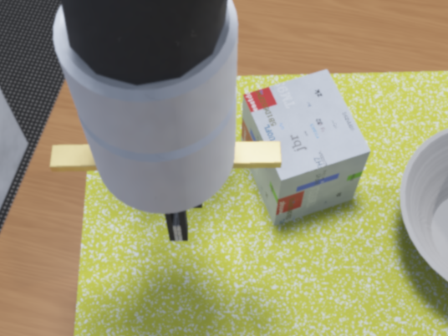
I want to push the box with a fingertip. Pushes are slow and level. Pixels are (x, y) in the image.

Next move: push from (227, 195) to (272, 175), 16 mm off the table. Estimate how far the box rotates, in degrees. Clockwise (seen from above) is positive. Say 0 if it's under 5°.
0
